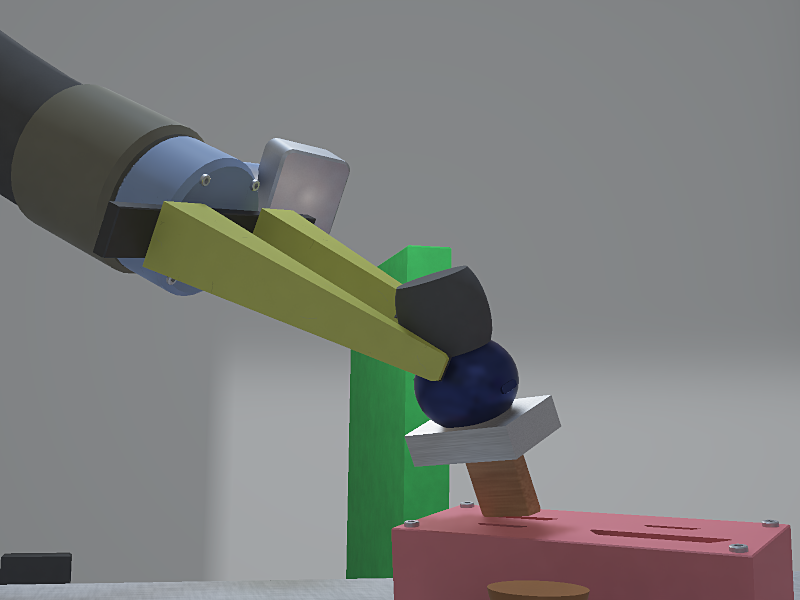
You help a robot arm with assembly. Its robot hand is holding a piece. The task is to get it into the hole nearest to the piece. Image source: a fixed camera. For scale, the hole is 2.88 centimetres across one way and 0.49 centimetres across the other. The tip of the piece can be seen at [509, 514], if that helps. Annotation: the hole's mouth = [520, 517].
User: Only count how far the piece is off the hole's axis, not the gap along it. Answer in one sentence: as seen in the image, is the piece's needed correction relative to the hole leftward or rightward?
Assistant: Its needed correction is rightward.
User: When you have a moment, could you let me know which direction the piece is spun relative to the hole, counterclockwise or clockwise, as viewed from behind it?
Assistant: Clockwise
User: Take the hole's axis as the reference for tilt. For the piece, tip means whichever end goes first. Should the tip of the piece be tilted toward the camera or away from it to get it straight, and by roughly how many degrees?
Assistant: Toward the camera, 10°
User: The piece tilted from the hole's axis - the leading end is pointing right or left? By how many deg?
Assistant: 15° right
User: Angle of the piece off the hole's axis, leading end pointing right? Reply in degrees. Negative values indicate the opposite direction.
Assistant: +15
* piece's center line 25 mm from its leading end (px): [488, 452]
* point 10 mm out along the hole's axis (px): [519, 490]
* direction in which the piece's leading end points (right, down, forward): [0.31, 0.94, 0.11]
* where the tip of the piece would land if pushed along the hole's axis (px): [509, 519]
